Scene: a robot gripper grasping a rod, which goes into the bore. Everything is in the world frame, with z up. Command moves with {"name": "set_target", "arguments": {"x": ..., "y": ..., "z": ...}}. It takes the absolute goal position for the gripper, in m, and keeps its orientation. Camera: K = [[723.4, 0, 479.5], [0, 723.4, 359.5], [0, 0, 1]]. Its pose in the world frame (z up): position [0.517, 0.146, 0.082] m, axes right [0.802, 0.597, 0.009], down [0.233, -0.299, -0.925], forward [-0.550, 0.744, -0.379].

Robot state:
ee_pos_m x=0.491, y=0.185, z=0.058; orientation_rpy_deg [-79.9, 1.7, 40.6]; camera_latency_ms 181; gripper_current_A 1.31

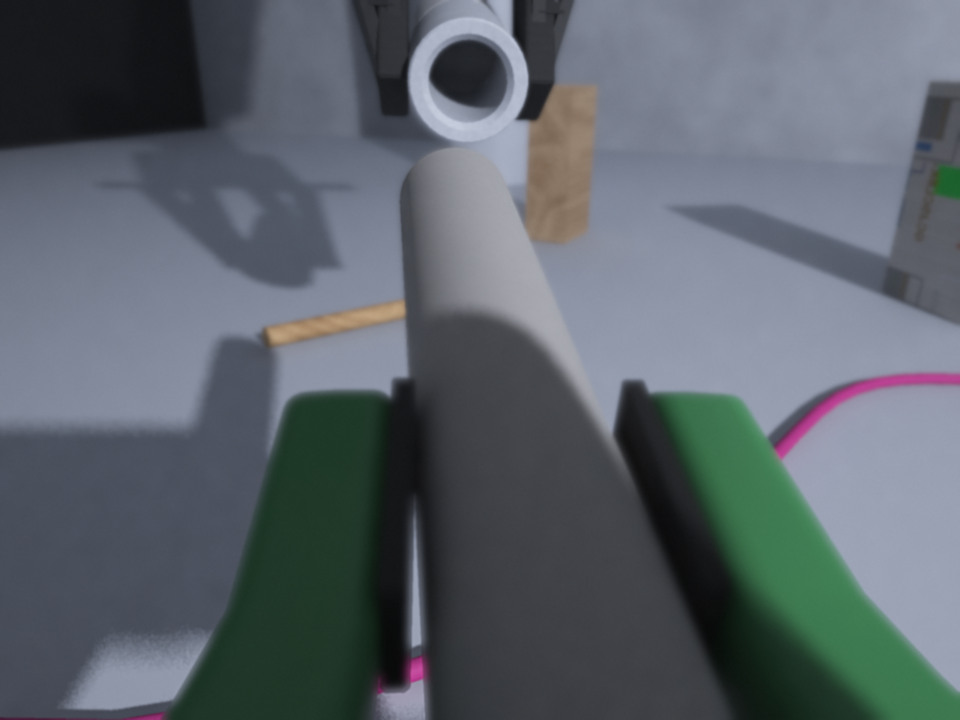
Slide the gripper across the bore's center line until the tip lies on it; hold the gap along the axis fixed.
{"name": "set_target", "arguments": {"x": 0.495, "y": 0.188, "z": 0.062}}
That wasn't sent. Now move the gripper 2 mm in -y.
{"name": "set_target", "arguments": {"x": 0.491, "y": 0.183, "z": 0.058}}
